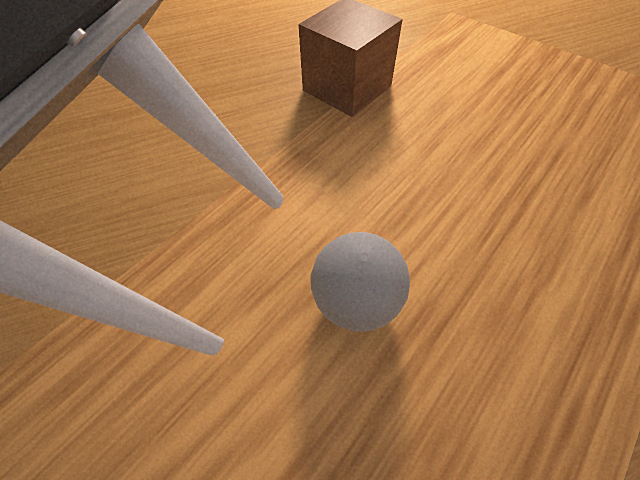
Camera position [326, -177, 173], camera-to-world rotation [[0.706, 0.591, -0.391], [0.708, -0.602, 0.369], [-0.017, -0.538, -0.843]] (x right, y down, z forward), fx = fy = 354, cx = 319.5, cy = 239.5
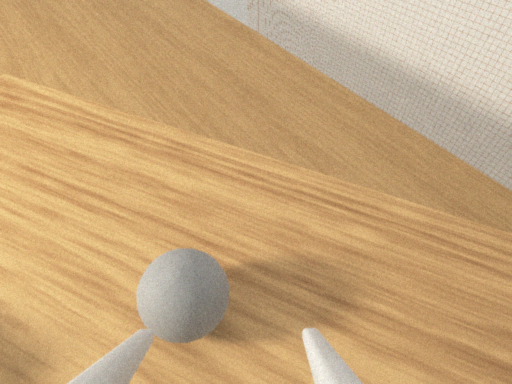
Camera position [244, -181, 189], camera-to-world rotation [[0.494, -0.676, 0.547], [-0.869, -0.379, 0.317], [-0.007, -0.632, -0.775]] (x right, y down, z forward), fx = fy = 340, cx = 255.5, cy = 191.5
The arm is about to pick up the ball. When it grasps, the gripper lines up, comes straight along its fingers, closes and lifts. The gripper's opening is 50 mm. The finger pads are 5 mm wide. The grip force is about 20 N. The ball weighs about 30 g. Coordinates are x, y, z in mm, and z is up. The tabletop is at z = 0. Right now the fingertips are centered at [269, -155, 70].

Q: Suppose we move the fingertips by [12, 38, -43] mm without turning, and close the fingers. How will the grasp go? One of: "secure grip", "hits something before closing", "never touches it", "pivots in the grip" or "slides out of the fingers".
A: secure grip
